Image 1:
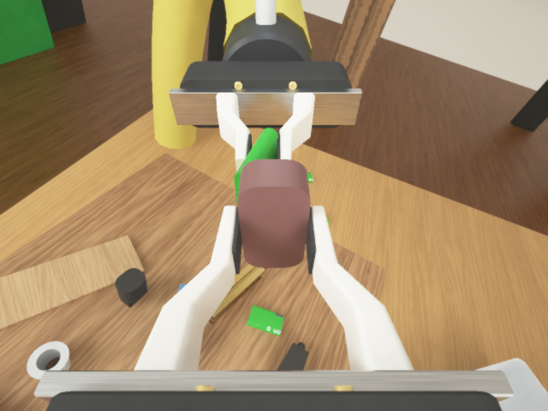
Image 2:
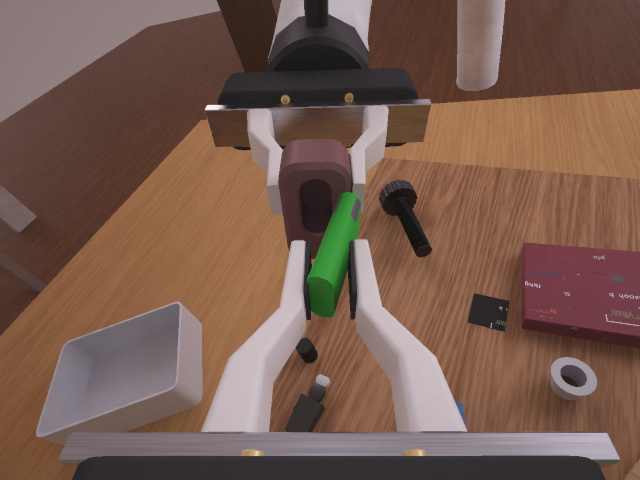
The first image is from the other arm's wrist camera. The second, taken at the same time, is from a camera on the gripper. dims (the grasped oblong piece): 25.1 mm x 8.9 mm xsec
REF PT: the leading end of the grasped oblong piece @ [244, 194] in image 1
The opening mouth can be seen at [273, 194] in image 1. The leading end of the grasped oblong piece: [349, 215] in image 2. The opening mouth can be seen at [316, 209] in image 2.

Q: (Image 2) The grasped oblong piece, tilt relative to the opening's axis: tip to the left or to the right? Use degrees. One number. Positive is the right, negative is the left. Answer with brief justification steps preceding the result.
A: Tip at [349, 215]
30 mm back along its center line: [328, 275]
If it were straight, that would be at [353, 275]
The difference has a component of 24.9 px to the left
At about 2.91 px/mm, that's 24.9 / 2.91 = 8.6 mm
Its tail end leans asin(8.6 / 30) = 17° that way, so its tip points to the right
So: 17

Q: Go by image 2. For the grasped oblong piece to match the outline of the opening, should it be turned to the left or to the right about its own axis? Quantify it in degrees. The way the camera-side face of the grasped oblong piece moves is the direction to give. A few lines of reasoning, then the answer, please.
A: Across its tip, its midline runs from [338, 213] to [360, 217]
Matched to the opening, that would run from [338, 213] to [360, 217]
So it's rolled about 0°
So: 0°

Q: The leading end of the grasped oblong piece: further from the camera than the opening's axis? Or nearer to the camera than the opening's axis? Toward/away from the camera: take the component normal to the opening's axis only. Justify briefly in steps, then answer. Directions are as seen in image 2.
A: Image 2: tip at [349, 215], opening at [316, 209]
Image 1: tip at [244, 194], opening at [273, 194]
Let g be the gap along the axis, d the offset away from image 2's camera, and s the offset to the right in image 2
s ≈ 13.1 mm
In image 2 it looks 2.1 mm out along the axis: 0.67 g + 0.74 d - 0.05 s = 2.1
In image 1 it looks 0.0 mm out along the axis: 0.7 g - 0.71 d + 0.01 s = 0.0
Solving: g = 1.9 mm, d = 2.0 mm
So: Further

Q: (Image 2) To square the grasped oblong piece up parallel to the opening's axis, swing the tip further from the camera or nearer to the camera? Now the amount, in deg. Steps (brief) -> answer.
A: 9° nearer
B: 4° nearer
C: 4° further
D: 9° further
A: If it were straight, the grasped oblong piece would be seen about 43° from end-on
It's seen about 47° from end-on
Its tail end leans 47 - 43 = 4° further from the camera, so its tip points nearer to the camera
So: C

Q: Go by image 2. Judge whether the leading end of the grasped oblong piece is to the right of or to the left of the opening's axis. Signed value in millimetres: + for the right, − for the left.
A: 13.1
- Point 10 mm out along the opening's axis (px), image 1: [273, 179]
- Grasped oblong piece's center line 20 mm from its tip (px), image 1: [258, 169]
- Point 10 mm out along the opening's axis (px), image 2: [316, 227]
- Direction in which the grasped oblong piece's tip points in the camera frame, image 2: [0.29, -0.74, 0.61]
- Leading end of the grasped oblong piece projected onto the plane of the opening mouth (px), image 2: [349, 212]
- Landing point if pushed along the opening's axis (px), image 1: [244, 197]
